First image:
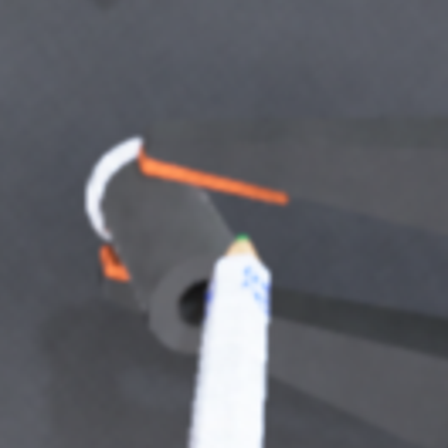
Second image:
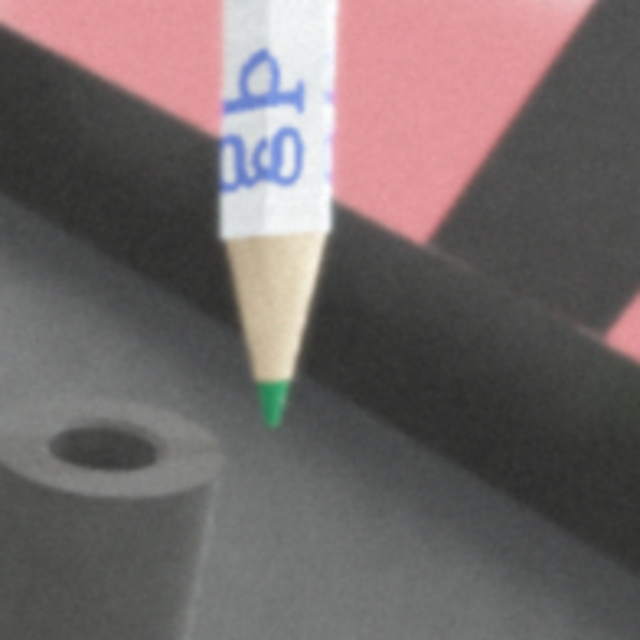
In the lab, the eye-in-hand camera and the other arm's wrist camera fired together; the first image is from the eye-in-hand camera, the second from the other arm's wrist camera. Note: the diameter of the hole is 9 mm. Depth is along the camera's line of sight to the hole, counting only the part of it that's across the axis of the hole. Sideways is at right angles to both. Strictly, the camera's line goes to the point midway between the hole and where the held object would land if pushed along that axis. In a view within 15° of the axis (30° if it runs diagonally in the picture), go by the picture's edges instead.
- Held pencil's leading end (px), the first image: [242, 237]
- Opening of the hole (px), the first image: [205, 304]
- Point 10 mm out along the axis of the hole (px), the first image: [222, 334]
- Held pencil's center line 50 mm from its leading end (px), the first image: [228, 400]
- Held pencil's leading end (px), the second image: [271, 424]
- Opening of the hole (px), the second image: [103, 443]
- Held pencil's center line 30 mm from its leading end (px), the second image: [278, 26]
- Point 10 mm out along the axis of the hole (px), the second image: [119, 326]
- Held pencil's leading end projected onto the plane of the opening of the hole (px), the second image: [267, 444]
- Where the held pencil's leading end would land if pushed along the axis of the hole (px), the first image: [239, 232]
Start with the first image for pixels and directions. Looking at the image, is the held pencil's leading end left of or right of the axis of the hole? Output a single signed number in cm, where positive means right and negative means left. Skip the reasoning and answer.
1.0
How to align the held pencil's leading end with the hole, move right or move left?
Left
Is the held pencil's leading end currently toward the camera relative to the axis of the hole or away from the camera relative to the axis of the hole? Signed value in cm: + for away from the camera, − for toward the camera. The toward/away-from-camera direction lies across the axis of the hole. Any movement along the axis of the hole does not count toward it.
-0.8
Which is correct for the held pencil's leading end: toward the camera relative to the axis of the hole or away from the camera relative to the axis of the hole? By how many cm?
Toward, 0.8 cm
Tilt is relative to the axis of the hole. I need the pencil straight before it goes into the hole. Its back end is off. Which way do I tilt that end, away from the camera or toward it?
Away from the camera.
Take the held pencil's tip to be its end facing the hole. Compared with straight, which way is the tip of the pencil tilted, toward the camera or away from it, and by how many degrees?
Away from the camera, 11°
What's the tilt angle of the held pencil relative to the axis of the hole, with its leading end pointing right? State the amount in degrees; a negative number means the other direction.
15
